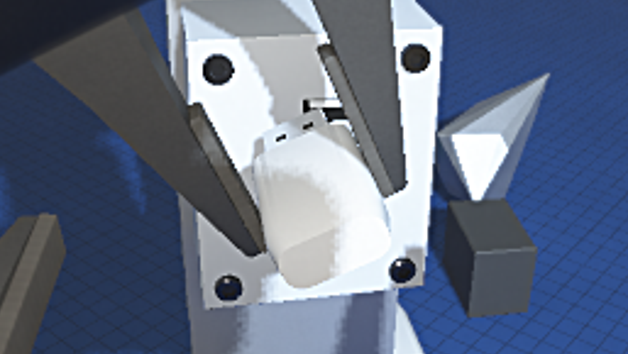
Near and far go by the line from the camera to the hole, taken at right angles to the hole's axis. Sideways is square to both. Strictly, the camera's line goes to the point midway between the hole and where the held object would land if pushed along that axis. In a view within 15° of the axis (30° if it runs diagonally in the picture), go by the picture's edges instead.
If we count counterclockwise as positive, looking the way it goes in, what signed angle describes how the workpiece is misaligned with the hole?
22.9°

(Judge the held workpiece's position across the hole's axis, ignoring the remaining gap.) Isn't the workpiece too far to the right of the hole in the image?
No

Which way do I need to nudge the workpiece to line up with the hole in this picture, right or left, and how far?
Right, 8.4 mm

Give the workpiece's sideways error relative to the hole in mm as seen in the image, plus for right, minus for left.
-8.4 mm

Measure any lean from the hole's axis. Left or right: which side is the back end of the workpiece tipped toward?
Left

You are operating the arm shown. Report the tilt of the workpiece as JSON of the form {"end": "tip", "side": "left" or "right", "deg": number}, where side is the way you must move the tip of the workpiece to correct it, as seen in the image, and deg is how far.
{"end": "tip", "side": "left", "deg": 2.0}

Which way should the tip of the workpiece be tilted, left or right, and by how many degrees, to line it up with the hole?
Left, 2.0 degrees

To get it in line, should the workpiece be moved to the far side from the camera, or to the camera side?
To the far side from the camera, 3.5 mm.
